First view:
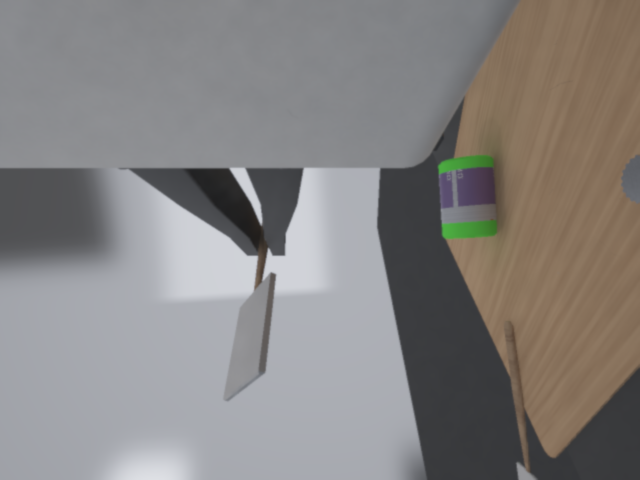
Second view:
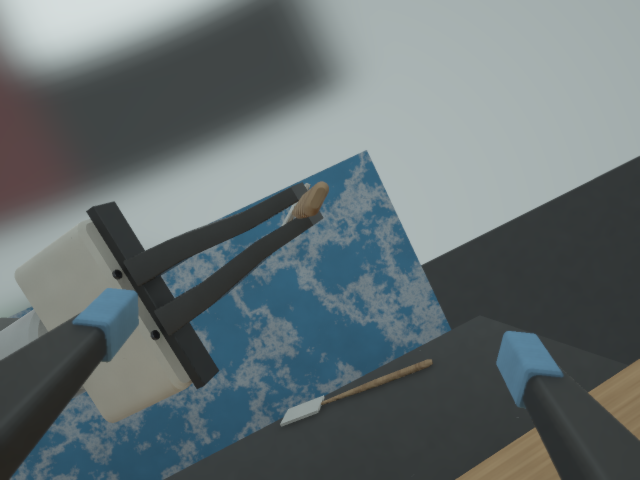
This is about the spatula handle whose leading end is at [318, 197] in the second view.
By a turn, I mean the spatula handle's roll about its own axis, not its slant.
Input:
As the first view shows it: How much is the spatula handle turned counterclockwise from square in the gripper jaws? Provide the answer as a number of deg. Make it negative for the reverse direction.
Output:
-32

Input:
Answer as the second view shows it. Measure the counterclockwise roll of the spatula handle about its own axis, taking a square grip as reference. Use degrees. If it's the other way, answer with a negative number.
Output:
+32

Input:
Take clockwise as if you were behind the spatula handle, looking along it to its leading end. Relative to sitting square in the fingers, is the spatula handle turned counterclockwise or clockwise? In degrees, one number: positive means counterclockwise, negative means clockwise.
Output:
-32

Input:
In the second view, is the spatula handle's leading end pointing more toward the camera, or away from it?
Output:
Toward
